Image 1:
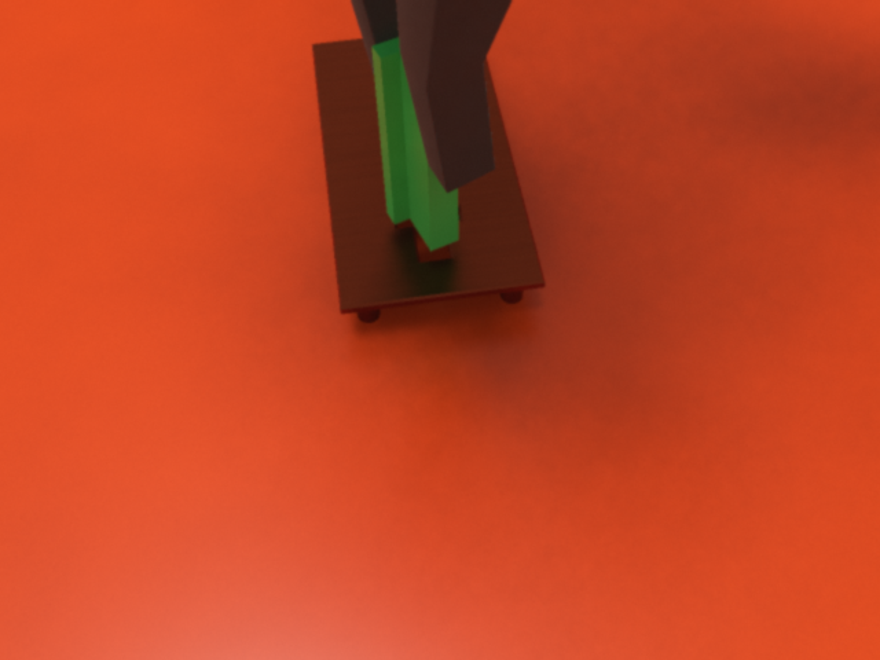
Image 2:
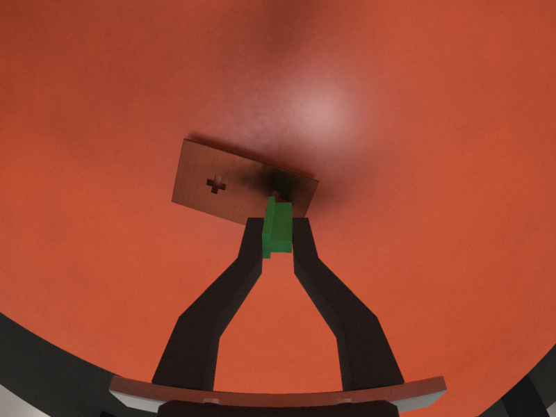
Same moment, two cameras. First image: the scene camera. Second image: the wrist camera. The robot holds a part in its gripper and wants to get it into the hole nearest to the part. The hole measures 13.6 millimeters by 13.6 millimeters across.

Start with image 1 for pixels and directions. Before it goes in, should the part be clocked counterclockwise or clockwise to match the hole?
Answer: clockwise
